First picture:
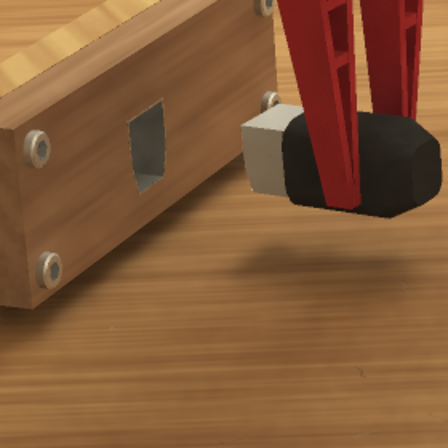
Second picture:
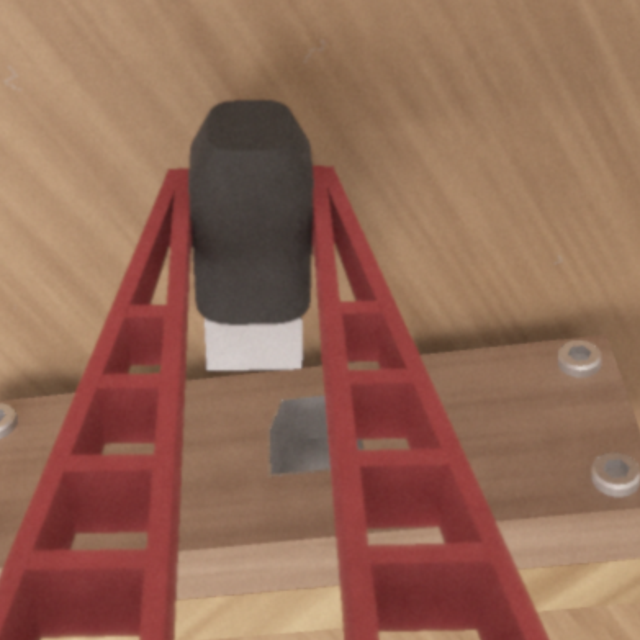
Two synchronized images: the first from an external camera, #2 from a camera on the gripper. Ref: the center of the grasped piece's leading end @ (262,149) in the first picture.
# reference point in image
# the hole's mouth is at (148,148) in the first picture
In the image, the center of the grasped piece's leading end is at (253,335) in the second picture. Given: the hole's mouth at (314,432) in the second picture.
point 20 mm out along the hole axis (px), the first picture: (241,157)
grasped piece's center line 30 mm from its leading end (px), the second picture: (250,167)
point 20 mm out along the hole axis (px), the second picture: (297,339)
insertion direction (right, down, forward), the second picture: [0.16, 0.79, 0.59]
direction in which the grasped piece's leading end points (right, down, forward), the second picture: [0.01, 0.79, 0.62]
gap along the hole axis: 21 mm
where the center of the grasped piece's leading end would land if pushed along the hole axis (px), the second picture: (275,434)
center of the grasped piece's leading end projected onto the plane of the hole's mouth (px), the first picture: (163,139)
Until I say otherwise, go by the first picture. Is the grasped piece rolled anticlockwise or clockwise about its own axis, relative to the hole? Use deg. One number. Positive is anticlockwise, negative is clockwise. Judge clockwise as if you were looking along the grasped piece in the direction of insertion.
1
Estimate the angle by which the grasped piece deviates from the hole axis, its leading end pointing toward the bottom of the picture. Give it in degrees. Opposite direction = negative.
-2
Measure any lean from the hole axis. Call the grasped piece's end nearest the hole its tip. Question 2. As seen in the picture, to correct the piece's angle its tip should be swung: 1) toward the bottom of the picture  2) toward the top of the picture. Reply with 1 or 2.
1
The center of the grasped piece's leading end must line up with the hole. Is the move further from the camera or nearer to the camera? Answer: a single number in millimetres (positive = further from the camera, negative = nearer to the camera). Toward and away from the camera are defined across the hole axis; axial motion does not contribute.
-6
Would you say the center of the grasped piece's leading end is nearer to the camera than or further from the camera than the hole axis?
further
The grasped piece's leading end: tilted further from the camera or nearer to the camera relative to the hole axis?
further
